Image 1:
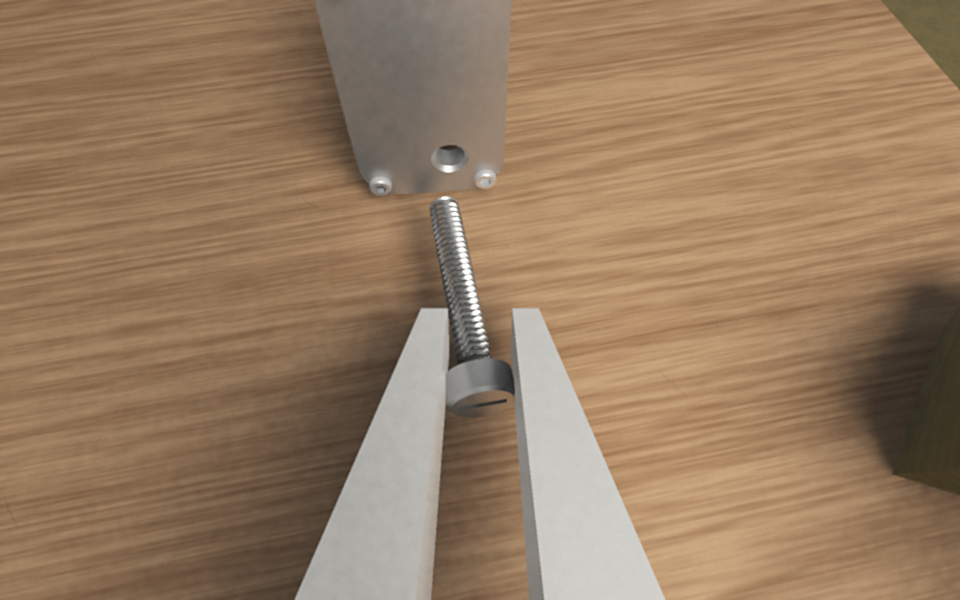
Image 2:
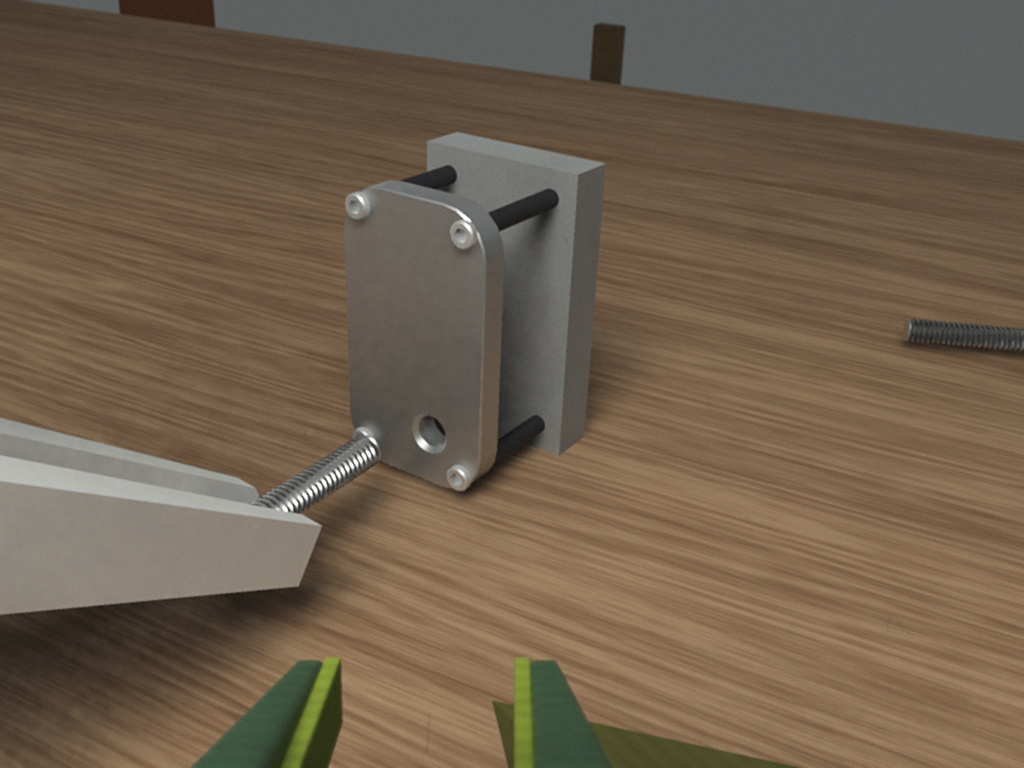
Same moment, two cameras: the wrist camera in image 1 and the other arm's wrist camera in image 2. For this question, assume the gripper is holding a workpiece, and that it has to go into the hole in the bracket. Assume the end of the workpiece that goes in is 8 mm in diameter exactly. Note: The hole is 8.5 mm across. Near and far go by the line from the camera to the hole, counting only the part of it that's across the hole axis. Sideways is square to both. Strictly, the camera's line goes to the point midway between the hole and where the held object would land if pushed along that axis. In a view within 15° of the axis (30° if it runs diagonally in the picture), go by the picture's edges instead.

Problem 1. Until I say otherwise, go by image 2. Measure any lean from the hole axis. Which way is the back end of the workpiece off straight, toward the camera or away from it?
Toward the camera, by 5.8°.
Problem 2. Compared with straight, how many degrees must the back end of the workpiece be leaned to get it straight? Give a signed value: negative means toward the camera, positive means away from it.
+5.8°
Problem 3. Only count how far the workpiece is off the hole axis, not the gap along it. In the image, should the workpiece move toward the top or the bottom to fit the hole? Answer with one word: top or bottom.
bottom
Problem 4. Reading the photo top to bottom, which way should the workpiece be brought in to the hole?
Toward the bottom
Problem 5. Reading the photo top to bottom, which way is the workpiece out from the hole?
Toward the top
